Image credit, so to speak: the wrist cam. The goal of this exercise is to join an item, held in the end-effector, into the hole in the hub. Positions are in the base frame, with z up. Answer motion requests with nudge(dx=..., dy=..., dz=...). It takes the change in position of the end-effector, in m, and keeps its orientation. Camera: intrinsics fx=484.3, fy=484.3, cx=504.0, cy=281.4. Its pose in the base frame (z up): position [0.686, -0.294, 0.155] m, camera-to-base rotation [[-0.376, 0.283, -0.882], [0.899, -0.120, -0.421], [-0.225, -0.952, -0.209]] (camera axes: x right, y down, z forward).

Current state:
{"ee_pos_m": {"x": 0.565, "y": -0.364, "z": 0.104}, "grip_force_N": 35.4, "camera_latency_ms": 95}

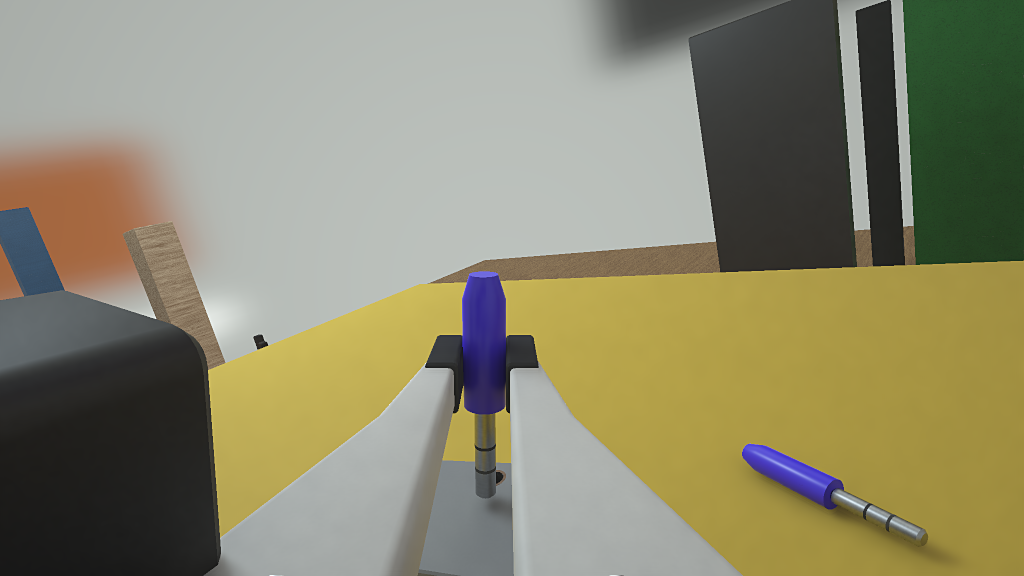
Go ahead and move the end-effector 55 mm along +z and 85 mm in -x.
nudge(dx=-0.085, dy=0.000, dz=0.055)

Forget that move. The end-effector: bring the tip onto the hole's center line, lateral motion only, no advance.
nudge(dx=-0.011, dy=-0.003, dz=0.000)
